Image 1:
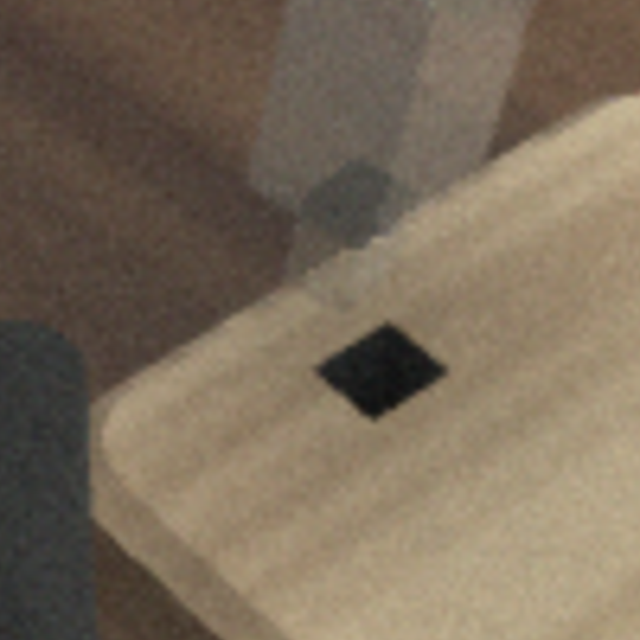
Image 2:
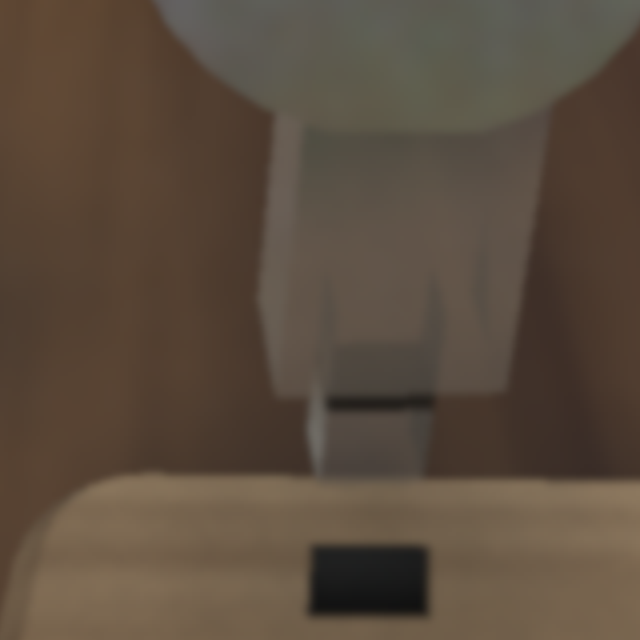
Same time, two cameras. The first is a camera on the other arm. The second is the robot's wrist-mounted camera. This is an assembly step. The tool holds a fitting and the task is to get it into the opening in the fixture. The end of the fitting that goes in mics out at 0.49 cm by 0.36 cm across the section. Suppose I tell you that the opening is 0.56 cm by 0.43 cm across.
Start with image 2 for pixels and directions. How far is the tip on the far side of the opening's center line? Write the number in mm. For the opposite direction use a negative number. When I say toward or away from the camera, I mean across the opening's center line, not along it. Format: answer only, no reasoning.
4
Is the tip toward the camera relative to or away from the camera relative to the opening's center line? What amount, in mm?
away, 4 mm
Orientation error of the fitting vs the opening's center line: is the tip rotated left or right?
left
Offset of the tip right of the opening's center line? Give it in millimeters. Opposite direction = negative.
0
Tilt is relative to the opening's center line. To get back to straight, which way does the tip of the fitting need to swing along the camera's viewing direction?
Away from the camera
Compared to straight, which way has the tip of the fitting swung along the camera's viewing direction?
Toward the camera
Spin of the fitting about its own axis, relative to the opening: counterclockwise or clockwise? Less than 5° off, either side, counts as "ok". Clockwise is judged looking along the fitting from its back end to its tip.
counterclockwise
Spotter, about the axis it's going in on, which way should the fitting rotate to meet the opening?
Clockwise
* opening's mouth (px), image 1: [381, 370]
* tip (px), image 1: [338, 277]
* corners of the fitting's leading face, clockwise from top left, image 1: [280, 281], [336, 237], [396, 272], [341, 317]
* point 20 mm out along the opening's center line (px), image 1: [463, 76]
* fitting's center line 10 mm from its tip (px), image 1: [381, 117]
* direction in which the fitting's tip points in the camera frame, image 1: [-0.09, 0.73, 0.68]
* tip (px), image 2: [364, 458]
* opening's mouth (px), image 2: [369, 580]
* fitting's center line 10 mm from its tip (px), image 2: [386, 281]
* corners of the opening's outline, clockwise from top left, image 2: [310, 543], [429, 545], [430, 619], [306, 616]
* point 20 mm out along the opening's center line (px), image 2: [371, 227]
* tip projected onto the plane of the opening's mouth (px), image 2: [364, 520]
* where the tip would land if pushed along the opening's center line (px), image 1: [325, 329]
